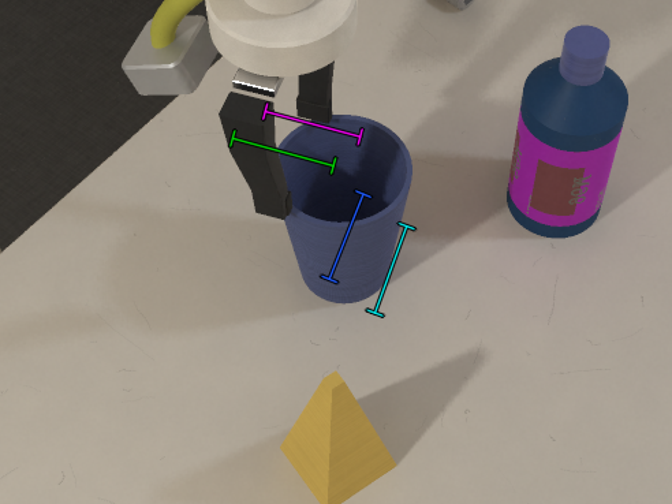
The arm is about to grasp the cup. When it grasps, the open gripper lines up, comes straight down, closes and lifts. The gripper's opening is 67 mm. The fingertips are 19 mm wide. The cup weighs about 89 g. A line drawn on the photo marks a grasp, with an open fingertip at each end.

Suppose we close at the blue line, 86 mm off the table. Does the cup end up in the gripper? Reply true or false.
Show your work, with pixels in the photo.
Open fingertips: [329, 279] and [363, 194]
Way in: clear.
The fingers overlap it by 24 mm from their tips.
Width at the pads: 11 mm
Once gripped, the pads press on it about 10° from head-on.
Weight: about 89 g
Center of mass: [343, 222], 40 mm horizontally from the middle of where it's gripped
The pads can hold that.
Answer: true
